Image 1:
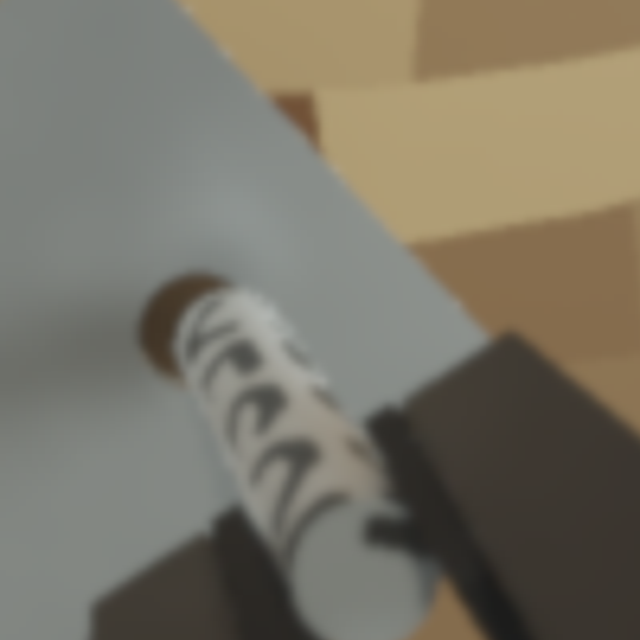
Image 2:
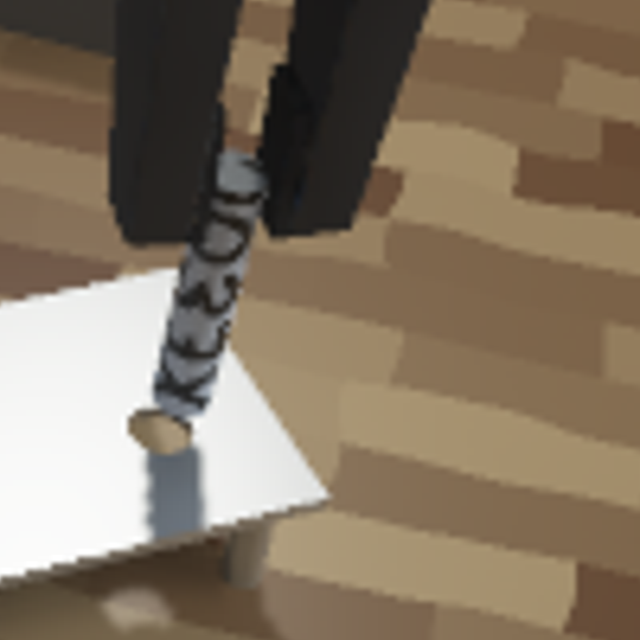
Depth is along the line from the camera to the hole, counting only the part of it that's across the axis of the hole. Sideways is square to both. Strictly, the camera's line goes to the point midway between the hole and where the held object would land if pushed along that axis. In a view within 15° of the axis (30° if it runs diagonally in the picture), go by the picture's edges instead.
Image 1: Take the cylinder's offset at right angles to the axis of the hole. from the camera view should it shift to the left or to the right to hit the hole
to the left

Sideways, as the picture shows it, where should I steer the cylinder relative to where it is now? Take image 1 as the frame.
Further left

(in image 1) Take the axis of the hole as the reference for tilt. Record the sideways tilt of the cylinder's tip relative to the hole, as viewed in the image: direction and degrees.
Left, 3°
